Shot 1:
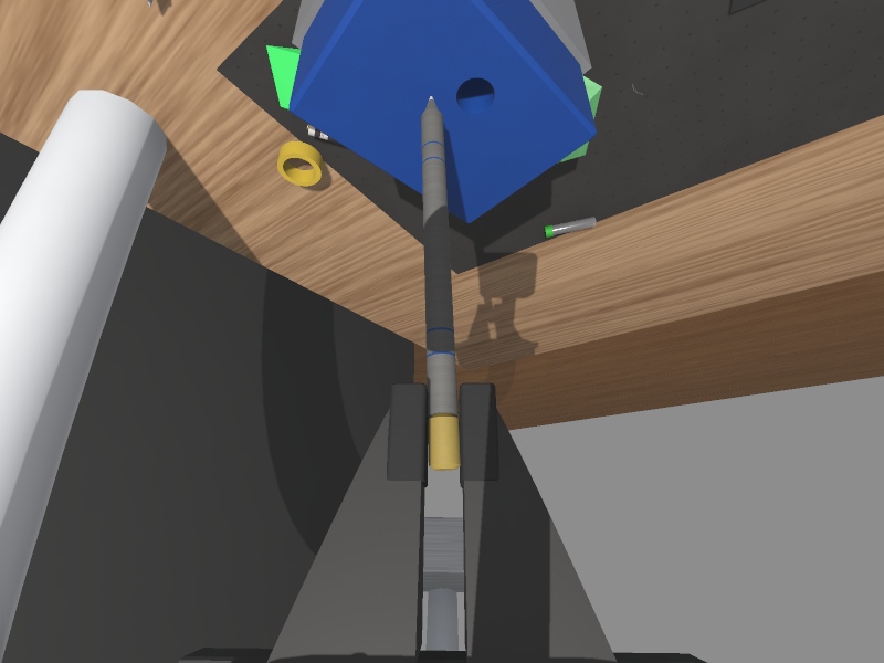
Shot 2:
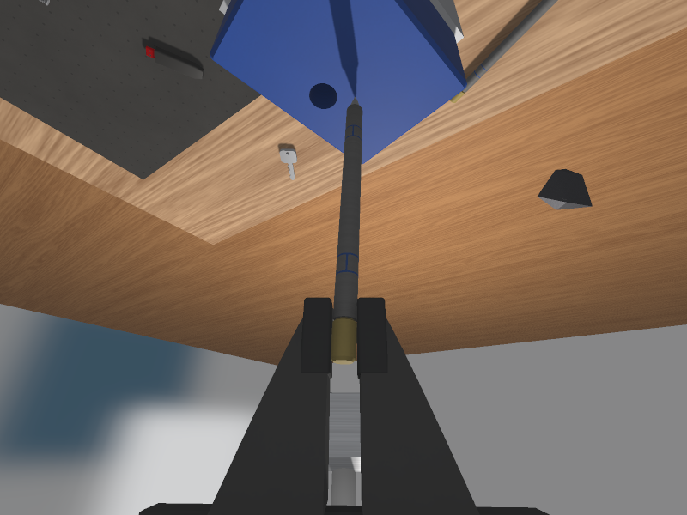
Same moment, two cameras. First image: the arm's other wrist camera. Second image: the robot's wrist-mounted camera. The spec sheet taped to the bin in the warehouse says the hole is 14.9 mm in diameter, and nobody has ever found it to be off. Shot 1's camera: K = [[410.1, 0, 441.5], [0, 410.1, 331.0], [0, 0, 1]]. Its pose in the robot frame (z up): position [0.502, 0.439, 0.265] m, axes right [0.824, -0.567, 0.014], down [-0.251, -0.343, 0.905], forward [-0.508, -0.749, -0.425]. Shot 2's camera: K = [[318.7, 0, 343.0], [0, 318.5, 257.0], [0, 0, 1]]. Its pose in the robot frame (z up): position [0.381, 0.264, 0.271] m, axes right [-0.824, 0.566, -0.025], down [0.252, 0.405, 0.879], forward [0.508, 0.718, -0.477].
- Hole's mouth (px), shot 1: (475, 96)
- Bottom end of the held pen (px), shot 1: (431, 96)
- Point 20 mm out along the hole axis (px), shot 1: (478, 132)
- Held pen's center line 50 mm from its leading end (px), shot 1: (435, 199)
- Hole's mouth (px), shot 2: (323, 96)
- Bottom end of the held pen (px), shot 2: (355, 97)
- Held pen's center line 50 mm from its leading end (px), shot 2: (352, 164)
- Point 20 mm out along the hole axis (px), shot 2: (320, 122)
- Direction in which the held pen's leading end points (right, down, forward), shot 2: [0.05, -0.86, 0.51]
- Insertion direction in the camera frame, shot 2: [0.02, -0.88, 0.48]
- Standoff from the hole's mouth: 0.2 mm
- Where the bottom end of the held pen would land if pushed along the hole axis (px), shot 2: (355, 97)
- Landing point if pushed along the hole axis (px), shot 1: (431, 96)
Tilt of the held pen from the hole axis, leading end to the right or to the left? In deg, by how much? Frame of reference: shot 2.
Right, 1°
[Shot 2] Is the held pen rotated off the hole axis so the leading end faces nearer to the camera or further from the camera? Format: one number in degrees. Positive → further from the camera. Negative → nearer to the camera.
2
